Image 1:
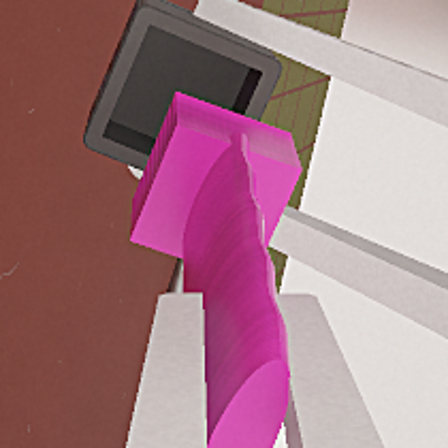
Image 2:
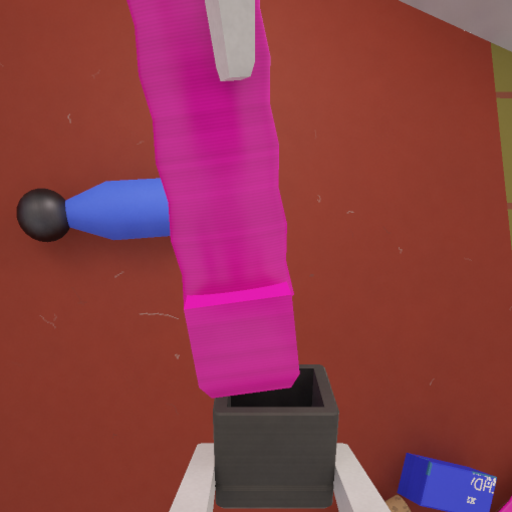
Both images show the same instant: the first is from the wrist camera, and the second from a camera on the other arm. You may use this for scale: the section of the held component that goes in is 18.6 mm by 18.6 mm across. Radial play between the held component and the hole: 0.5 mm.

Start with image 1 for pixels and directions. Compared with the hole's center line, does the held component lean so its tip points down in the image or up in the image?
up
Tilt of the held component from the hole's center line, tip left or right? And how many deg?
right, 1°
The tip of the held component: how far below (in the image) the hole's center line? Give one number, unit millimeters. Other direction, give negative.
7.5
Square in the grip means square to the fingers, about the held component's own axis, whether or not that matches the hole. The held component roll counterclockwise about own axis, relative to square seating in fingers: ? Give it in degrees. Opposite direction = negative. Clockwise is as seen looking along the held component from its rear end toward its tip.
-21
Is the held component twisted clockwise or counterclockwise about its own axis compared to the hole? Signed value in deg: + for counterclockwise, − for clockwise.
2
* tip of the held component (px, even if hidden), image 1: [209, 158]
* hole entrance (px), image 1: [182, 104]
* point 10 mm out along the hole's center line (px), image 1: [184, 116]
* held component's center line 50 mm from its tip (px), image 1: [226, 314]
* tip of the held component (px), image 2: [249, 375]
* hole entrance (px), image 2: [273, 386]
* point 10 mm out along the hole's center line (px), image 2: [274, 343]
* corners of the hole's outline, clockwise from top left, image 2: [230, 368], [313, 368], [324, 407], [226, 407]
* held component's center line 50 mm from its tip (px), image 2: [209, 100]
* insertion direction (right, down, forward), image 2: [0.00, 0.92, 0.39]
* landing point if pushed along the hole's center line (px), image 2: [249, 400]
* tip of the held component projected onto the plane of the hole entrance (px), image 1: [208, 150]
